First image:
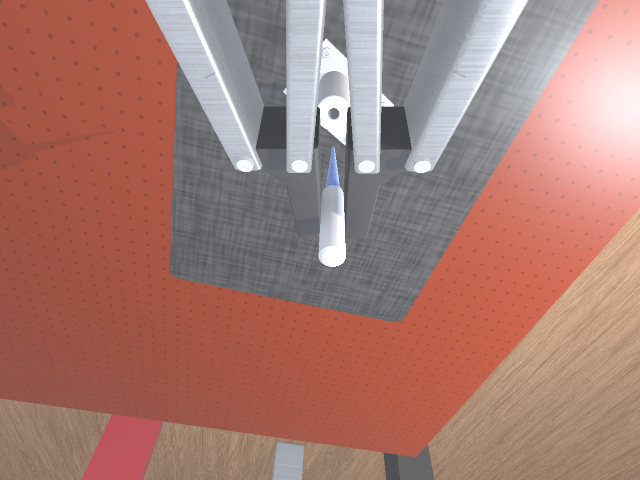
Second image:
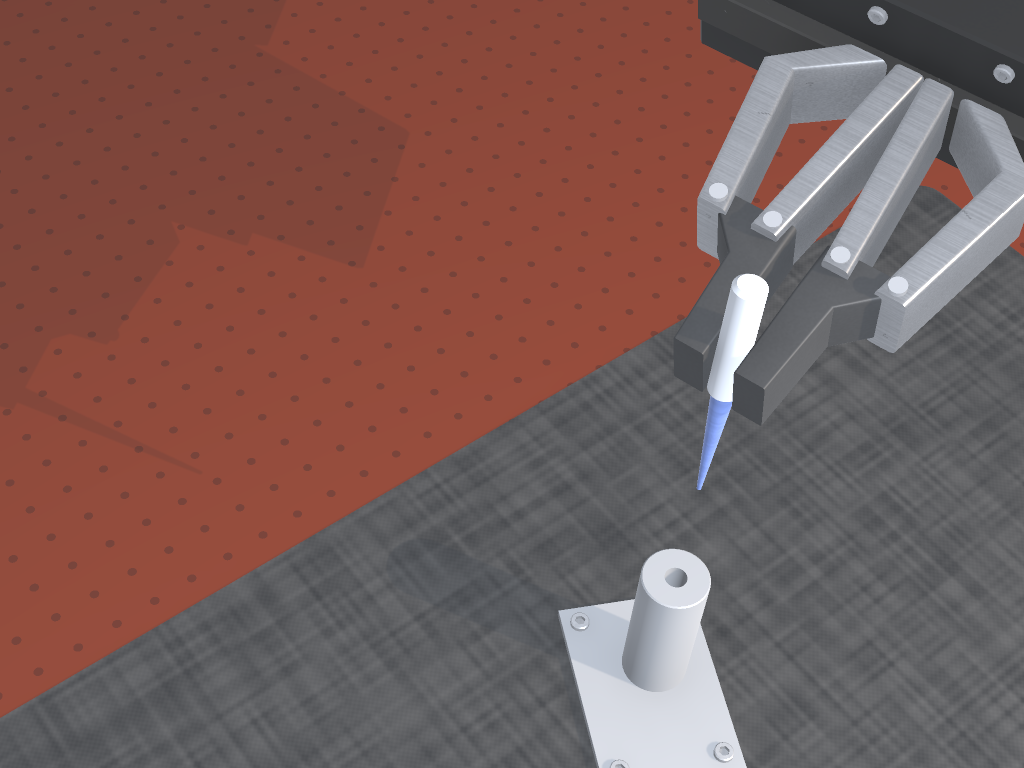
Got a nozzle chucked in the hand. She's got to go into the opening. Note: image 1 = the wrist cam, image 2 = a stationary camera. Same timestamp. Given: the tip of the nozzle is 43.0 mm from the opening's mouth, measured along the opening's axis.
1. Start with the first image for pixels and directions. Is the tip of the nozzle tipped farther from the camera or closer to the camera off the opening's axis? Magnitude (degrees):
0 deg
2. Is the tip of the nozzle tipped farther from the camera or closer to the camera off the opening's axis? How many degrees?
0 deg
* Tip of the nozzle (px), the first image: (333, 147)
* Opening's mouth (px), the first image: (333, 113)
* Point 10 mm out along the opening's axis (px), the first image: (333, 120)
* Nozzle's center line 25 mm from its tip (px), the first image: (332, 174)
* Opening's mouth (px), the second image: (676, 577)
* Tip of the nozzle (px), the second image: (698, 488)
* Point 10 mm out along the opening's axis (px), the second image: (681, 557)
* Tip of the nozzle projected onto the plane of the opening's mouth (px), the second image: (676, 577)
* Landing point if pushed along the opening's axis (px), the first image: (333, 113)
